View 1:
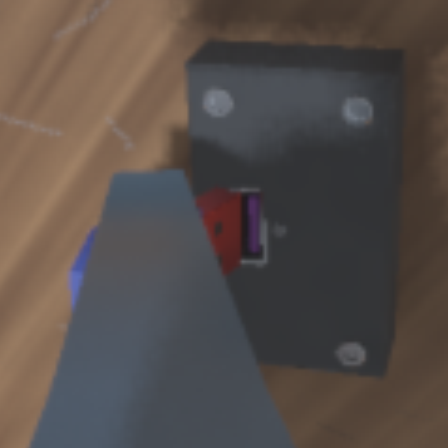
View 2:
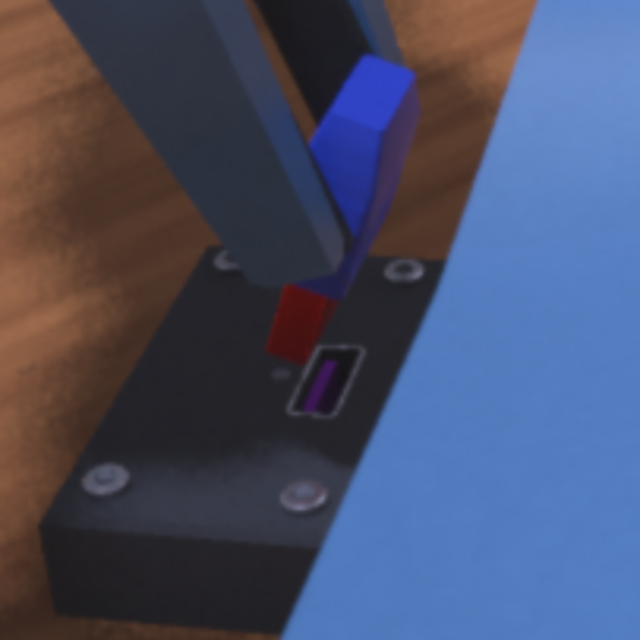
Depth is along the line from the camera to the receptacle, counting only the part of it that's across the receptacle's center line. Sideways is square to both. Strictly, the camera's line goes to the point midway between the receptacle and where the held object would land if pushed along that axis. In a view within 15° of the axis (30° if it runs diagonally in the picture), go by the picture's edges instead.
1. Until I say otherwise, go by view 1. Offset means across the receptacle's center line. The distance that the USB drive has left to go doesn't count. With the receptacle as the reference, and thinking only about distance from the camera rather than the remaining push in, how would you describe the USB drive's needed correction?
Further from the camera
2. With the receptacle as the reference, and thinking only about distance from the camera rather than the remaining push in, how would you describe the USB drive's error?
Closer to the camera than the target
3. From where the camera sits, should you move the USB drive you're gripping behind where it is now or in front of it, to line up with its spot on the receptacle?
Behind
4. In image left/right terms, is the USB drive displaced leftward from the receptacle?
Yes
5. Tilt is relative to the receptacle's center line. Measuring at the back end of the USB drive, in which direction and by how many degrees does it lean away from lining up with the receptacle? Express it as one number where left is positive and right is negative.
+18°
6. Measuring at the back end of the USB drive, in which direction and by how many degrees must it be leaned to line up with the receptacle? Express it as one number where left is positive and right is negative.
-18°
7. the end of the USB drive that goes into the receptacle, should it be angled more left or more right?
left
